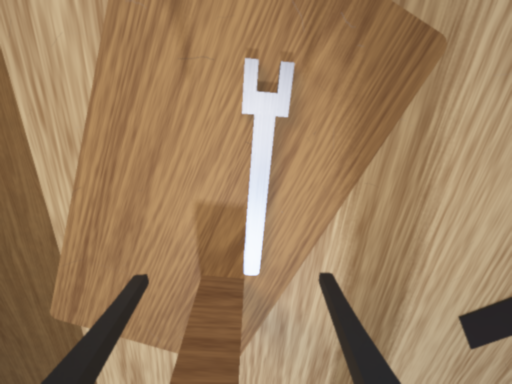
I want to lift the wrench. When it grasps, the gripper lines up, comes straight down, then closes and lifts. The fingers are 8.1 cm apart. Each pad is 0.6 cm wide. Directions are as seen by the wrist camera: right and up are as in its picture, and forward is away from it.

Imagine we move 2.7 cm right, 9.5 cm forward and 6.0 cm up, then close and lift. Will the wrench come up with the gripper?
Yes.

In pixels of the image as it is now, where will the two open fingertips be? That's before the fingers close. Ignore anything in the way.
(229, 170) and (320, 170)

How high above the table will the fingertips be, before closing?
0.4 cm

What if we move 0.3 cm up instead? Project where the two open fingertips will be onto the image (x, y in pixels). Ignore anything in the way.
(148, 272) and (319, 270)
